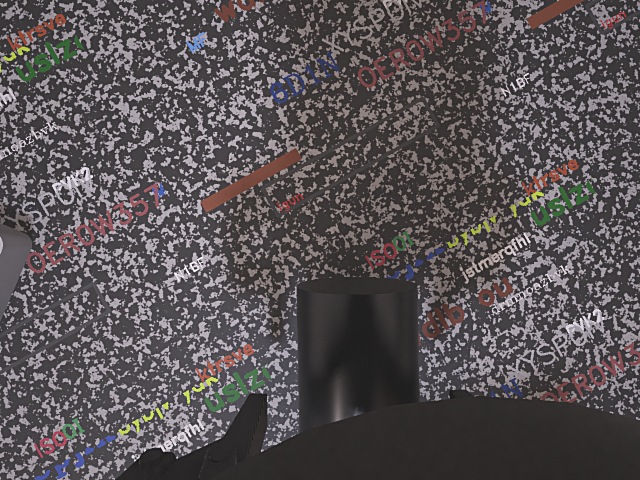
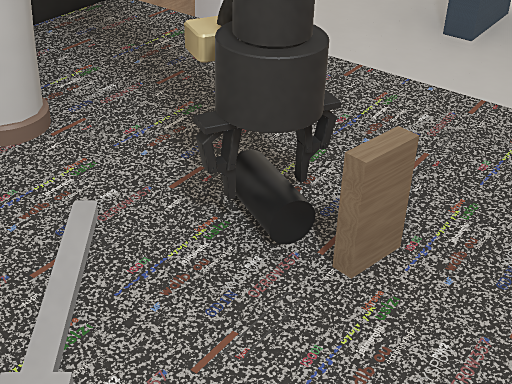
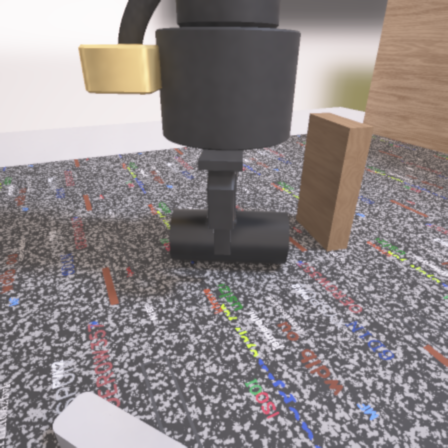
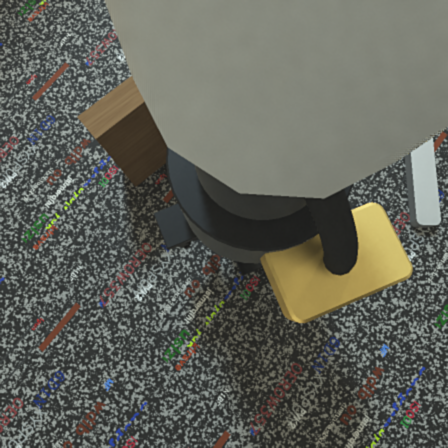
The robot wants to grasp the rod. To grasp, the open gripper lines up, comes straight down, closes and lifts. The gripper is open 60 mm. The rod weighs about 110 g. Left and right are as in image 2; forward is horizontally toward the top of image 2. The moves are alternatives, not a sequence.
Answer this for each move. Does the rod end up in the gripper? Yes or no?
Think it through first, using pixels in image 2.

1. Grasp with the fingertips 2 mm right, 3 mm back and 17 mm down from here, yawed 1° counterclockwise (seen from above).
Open fingertips: (235, 214) and (298, 197)
Their height above the table: 10 mm
Way in: clear.
The fingers overlap it by 31 mm from their tips.
Width at the pads: 41 mm
Once gripped, the pads press on it head-on.
Weight: about 110 g
Center of mass: (268, 195), 0 mm horizontally from the middle of where it's gripped
The pads can hold that.
Answer: Yes

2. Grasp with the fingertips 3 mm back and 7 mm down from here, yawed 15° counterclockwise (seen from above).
Open fingertips: (238, 208) and (292, 184)
Their height above the table: 20 mm
Way in: clear.
The fingers overlap it by 21 mm from their tips.
Width at the pads: 44 mm
Once gripped, the pads press on it about 15° from head-on.
Weight: about 110 g
Center of mass: (268, 195), 1 mm horizontally from the middle of where it's gripped
The pads can hold that.
Answer: Yes

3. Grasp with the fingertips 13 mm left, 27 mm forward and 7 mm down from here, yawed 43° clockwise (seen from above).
Open fingertips: (217, 170) and (283, 182)
Their height above the table: 20 mm
Way in: a finger hits the rod at (282, 175).
Answer: No

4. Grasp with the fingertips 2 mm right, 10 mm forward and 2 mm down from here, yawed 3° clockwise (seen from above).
Open fingertips: (234, 188) and (299, 175)
Their height above the table: 26 mm
Way in: clear.
The fingers overlap it by 16 mm from their tips.
Width at the pads: 39 mm
Once gripped, the pads press on it about 10° from head-on.
Weight: about 110 g
Center of mass: (268, 195), 12 mm horizontally from the middle of where it's gripped
The pads can hold that.
Answer: Yes

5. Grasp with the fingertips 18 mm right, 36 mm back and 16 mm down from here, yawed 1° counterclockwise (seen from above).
Open fingertips: (254, 237) and (319, 219)
Their height above the table: 11 mm
Way in: clear.
The fingers overlap it by 31 mm from their tips.
Width at the pads: 40 mm
Once gripped, the pads press on it head-on.
Weight: about 110 g
Center of mass: (268, 195), 36 mm horizontally from the middle of where it's gripped
The pads can hold that.
Answer: Yes

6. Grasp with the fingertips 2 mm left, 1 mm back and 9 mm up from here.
Open fingertips: (231, 185) and (296, 170)
Their height above the table: 36 mm
Way in: clear.
The fingers overlap it by 5 mm from their tips.
They meet a corner or a slope.
That's too steep for friction to hold.
Answer: No
